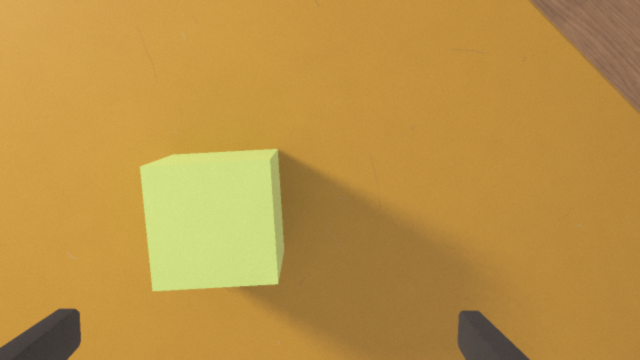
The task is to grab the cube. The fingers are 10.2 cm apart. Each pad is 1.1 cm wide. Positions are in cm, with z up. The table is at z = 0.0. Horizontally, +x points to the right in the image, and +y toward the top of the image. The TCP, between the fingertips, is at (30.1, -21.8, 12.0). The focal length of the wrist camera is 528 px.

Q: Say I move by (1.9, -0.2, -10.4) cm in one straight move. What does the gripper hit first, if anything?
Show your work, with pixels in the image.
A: Path of the gripper's tip: (270, 327) to (327, 238)
Height above the table: 12.0 cm to 1.6 cm
After 7.1 cm, a finger hits the cube at (186, 246).
Answer: The cube
